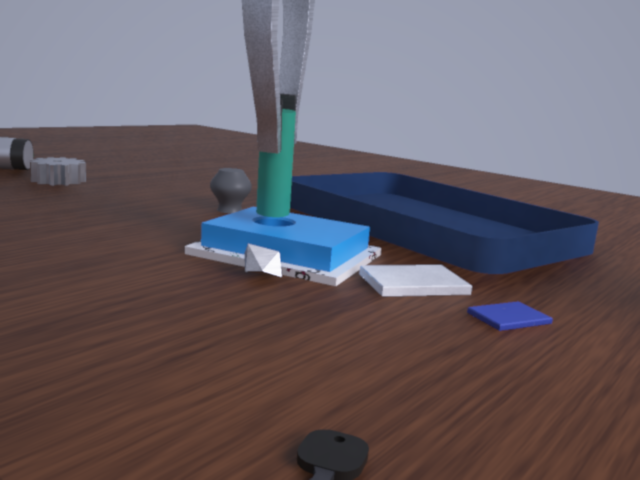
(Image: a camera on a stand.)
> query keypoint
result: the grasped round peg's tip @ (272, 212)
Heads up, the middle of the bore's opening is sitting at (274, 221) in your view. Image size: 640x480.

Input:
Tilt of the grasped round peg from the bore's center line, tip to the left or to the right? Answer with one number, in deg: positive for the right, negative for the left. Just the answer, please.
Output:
0.2
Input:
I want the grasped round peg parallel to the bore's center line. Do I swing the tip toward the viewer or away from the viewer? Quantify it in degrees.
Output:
toward, 3.2°
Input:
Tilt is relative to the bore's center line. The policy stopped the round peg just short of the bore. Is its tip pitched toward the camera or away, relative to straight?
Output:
Its tip is pitched away from the camera.
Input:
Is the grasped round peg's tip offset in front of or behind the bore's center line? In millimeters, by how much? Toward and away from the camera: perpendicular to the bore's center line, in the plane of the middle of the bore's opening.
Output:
Unclear from this view: somewhere between 12 mm in front and 1 mm behind. I'd look again from closer, or from another side.
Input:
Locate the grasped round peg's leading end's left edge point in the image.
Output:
(256, 211)
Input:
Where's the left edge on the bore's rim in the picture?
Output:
(254, 219)
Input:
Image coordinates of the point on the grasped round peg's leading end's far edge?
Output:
(273, 208)
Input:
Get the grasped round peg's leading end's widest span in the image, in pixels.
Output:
33 px
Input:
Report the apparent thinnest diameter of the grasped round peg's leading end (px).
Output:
9 px
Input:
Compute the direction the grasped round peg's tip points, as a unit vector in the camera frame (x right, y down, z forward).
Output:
[-0.08, 0.95, 0.31]
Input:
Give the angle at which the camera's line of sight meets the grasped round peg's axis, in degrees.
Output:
74.4°
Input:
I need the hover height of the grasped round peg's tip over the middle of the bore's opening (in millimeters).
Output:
7 mm
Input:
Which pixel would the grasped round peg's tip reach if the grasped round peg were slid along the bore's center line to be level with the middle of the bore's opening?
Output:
(272, 222)
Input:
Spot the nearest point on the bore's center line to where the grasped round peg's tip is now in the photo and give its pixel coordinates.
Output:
(274, 211)
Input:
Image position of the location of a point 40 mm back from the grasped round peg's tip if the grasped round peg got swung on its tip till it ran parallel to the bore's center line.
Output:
(276, 155)
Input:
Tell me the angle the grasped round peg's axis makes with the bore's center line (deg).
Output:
3.2°
